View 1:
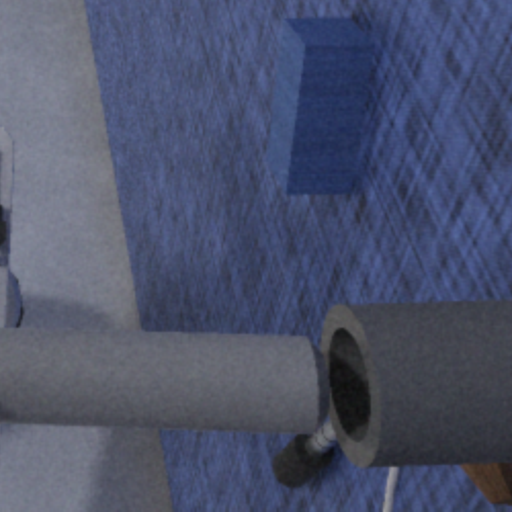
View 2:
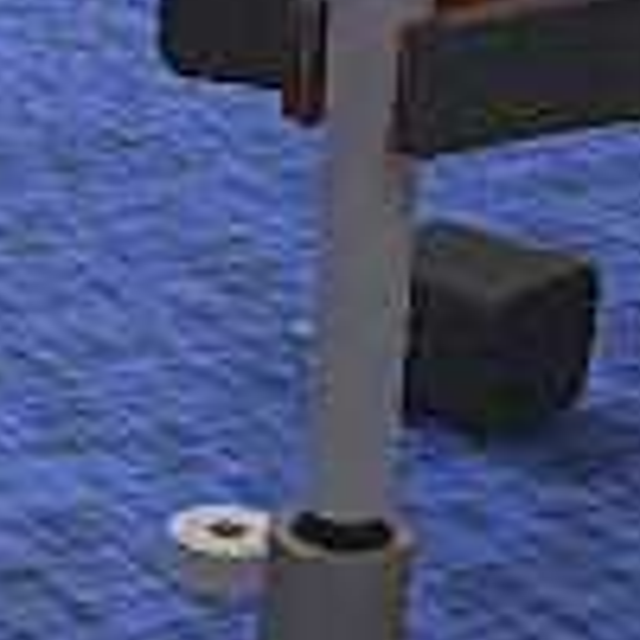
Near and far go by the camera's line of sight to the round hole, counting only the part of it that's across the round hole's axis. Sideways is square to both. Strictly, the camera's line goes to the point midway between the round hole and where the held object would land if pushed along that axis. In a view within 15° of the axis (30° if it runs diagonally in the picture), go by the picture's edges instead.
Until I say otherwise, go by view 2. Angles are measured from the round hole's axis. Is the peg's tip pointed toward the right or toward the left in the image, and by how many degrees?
Toward the right, 2°

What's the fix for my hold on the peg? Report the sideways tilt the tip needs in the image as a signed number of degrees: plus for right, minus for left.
-2°

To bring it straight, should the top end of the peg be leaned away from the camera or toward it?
Lean it 6 degrees away from the camera.

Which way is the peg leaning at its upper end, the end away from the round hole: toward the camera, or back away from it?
Toward the camera

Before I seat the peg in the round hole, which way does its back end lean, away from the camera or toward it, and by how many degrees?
Toward the camera, by 6 degrees.
